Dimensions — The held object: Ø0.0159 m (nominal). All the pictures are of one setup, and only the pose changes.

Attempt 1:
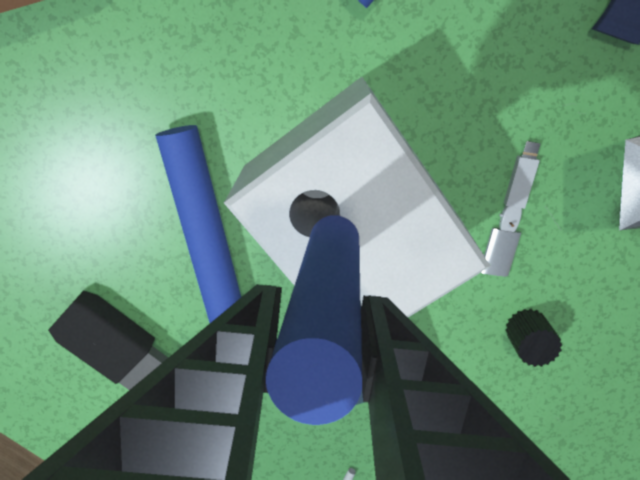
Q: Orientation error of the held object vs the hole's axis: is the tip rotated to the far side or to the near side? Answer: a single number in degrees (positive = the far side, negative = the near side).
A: 7

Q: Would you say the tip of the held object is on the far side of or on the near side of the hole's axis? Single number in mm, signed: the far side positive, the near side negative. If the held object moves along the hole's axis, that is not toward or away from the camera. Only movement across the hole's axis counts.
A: 8
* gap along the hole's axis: 2 mm

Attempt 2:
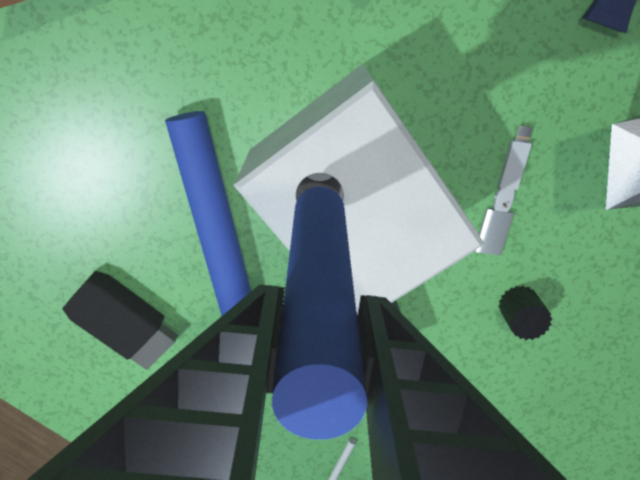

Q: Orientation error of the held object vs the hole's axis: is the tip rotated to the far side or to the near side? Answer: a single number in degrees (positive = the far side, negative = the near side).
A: 0

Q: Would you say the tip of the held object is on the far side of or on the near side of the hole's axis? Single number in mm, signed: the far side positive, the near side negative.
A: 0
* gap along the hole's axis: 14 mm

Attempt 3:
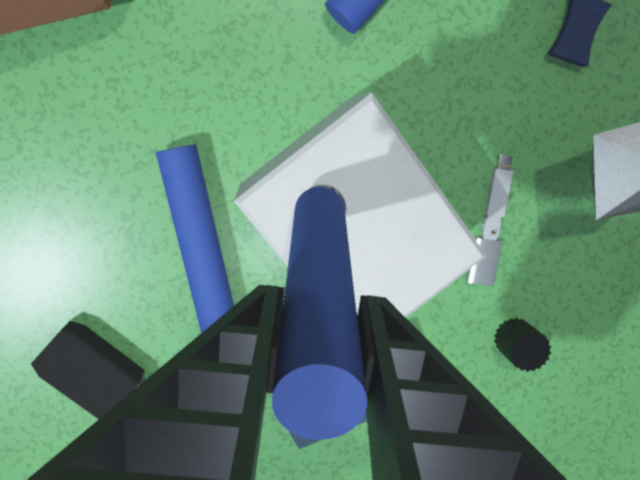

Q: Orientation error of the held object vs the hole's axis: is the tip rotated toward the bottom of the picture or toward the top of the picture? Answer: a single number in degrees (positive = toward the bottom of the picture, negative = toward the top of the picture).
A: -11

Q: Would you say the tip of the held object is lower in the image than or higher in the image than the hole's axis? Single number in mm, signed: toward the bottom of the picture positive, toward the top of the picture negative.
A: -1

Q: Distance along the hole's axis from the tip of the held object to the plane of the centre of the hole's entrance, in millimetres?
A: Unclear when looking along the axis: roughly 5 to 24 mm. A side view would settle it.

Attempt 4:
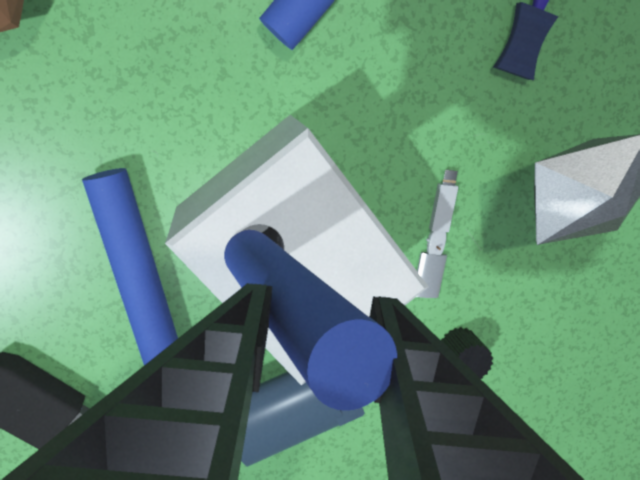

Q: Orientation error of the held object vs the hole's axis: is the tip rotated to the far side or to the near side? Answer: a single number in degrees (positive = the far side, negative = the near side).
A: 6

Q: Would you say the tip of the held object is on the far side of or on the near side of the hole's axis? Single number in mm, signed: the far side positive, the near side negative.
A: 1
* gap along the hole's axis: 2 mm

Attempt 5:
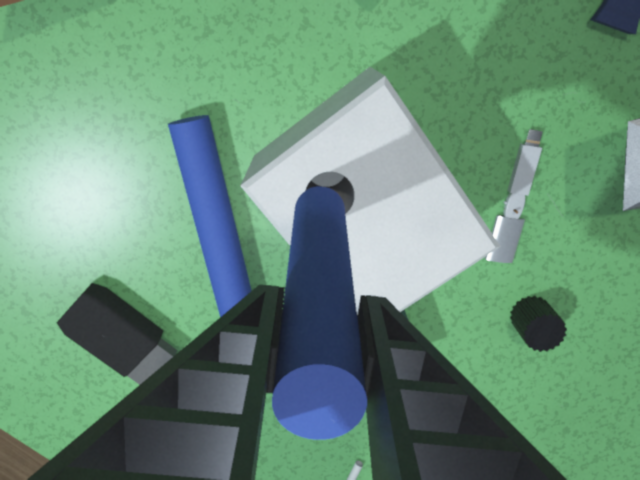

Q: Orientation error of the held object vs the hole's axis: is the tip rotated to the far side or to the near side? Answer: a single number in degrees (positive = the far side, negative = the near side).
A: -3

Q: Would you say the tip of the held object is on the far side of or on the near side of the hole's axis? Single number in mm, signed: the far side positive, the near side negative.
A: 2
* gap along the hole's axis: 7 mm

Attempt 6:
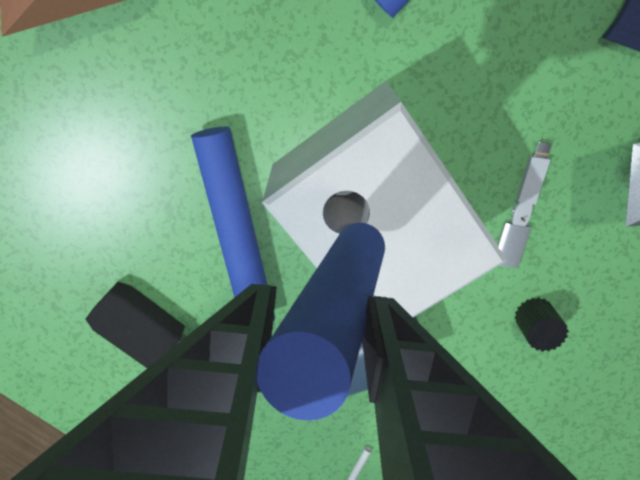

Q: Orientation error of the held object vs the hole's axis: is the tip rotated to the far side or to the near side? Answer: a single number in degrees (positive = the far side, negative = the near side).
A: 12

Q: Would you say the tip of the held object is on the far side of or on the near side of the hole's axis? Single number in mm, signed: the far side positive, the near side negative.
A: 6
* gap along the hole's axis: 17 mm
